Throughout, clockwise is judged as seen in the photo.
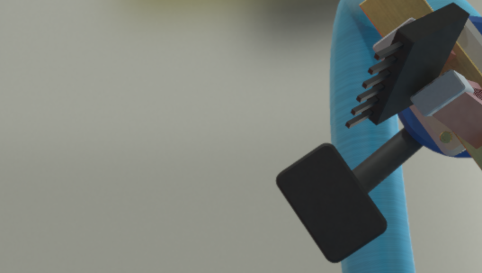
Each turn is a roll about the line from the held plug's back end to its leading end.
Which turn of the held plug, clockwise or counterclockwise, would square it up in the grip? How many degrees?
Clockwise, 18.9 deg
